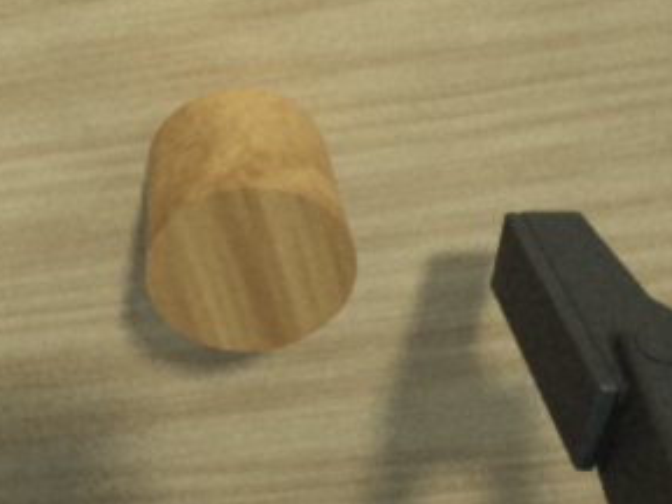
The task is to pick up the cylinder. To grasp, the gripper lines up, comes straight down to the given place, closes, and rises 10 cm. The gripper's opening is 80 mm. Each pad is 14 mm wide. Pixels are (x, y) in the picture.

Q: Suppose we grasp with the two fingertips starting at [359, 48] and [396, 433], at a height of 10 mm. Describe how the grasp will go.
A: A finger catches its edge, and pushes it aside.
